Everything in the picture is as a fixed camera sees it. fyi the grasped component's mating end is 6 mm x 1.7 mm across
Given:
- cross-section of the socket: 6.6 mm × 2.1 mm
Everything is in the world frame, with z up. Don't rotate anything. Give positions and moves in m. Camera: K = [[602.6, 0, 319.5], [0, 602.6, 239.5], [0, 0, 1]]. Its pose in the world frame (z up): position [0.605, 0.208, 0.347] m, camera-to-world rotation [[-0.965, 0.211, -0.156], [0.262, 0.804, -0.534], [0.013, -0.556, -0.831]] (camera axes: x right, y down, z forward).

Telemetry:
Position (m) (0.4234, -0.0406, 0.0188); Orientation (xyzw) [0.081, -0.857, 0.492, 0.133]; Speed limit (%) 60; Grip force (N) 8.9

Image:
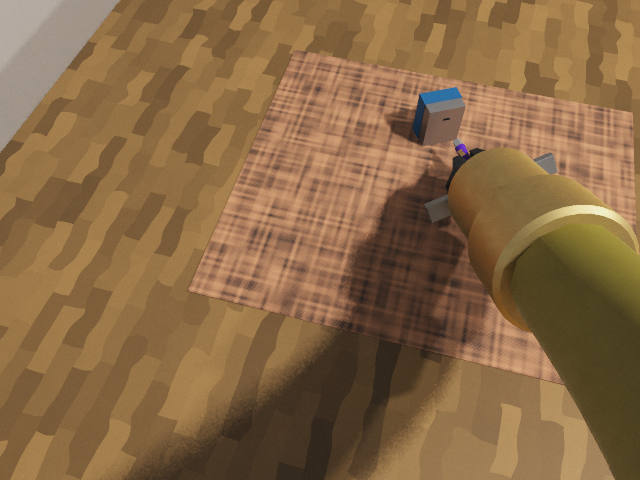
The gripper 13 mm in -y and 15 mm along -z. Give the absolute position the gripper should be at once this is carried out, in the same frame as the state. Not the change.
(0.4234, -0.0536, 0.0038)

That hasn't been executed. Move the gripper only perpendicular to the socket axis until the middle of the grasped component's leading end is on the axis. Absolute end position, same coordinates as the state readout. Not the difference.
(0.4246, -0.0406, 0.0232)

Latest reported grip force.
8.9 N
